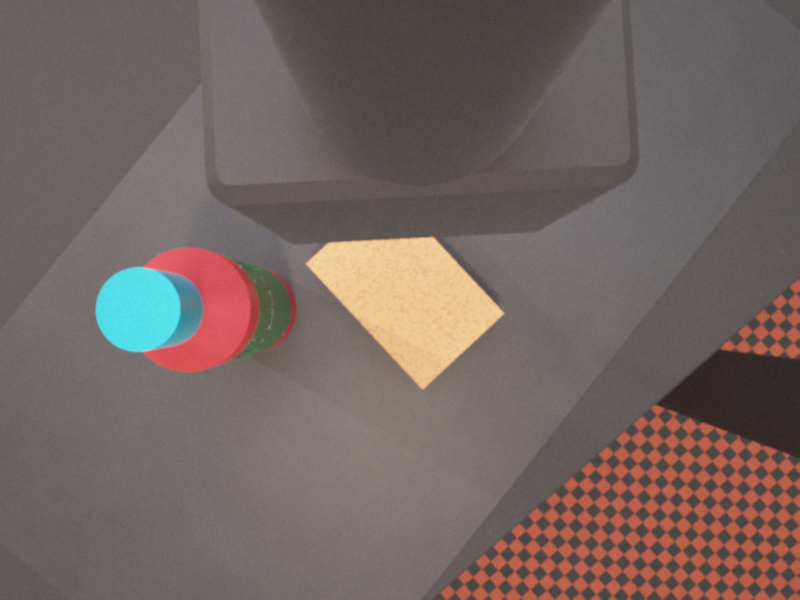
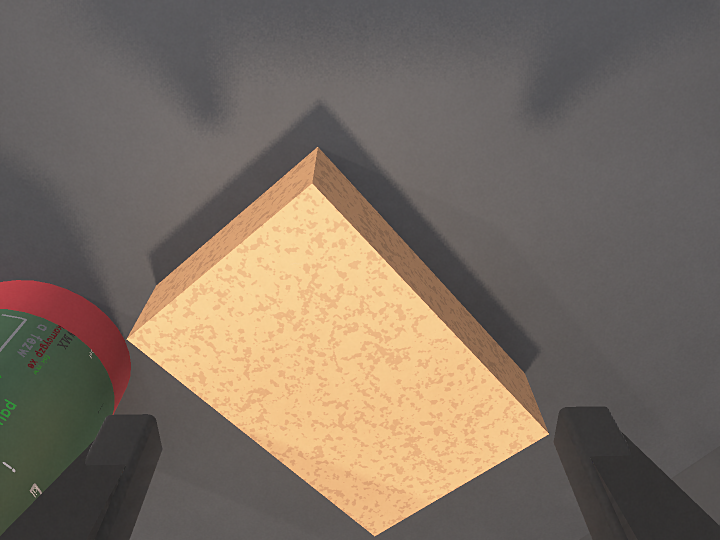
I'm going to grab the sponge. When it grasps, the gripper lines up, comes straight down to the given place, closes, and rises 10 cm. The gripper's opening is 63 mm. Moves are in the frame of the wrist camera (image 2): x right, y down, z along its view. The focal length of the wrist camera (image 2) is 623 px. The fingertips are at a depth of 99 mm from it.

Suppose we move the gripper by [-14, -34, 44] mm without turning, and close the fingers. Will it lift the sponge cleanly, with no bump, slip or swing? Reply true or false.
false

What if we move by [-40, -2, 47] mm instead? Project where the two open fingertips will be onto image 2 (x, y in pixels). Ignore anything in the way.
[55, 370] and [324, 365]

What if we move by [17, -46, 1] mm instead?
[267, 147] and [657, 141]

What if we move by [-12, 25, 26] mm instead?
[142, 525] and [456, 519]

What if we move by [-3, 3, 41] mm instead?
[205, 399] and [484, 395]
